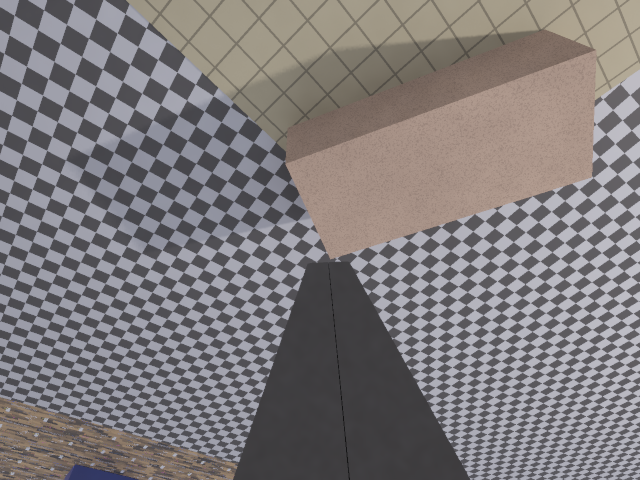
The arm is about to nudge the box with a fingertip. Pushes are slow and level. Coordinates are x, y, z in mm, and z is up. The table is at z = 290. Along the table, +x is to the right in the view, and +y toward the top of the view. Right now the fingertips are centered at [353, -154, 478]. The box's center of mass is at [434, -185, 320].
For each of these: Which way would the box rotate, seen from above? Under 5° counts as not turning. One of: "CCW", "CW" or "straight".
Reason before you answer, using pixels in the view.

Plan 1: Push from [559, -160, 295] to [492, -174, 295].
Center of mass: [431, 151]
Path: [598, 102] to [502, 122]
Looking along the push, its line passes 1 mm left of the center of mass.
That leaves almost no lever to turn it.
Answer: straight
